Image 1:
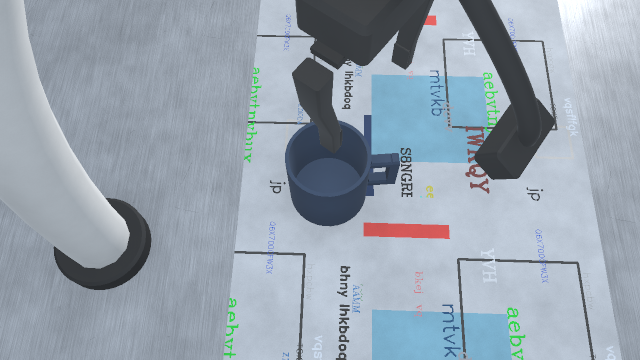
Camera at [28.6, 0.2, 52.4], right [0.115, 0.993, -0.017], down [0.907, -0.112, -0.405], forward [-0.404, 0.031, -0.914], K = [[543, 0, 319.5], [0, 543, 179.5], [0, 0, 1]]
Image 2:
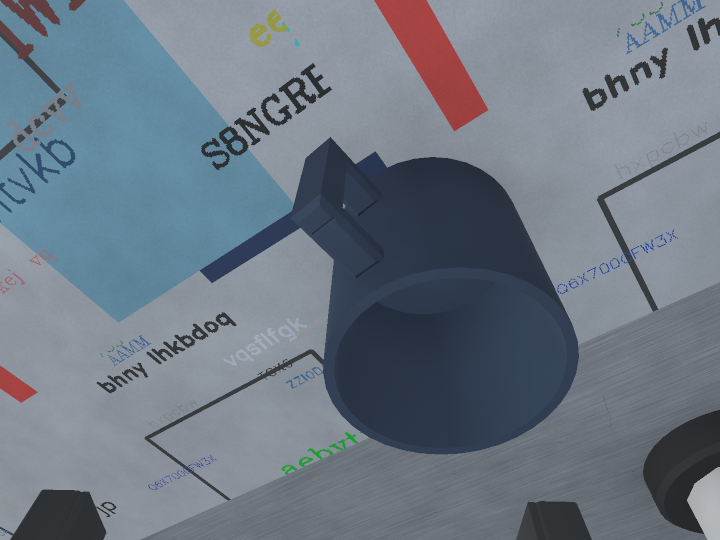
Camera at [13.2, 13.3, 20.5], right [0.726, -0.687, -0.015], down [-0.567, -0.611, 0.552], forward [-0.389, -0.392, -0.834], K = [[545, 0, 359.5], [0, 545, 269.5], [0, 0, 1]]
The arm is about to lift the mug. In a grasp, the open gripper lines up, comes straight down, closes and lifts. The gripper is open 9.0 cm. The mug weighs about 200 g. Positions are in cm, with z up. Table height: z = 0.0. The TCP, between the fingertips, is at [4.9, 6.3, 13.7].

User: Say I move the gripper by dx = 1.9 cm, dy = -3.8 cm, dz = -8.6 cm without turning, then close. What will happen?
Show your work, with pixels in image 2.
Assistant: Open fingertips: [319, 315] and [570, 321]
Their height above the table: 5.1 cm
Way in: clear.
The fingers overlap it by 2.9 cm from their tips.
Width at the pads: 7.7 cm
Once gripped, the pads press on it head-on.
Weight: about 200 g
Center of mass: [425, 277], 0.6 cm horizontally from the middle of where it's gripped
The pads can hold that.
Answer: It's held firmly, and lifts cleanly.

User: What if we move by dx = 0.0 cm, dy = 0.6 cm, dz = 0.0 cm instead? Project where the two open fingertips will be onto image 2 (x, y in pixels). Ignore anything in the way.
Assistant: [75, 499] and [505, 509]
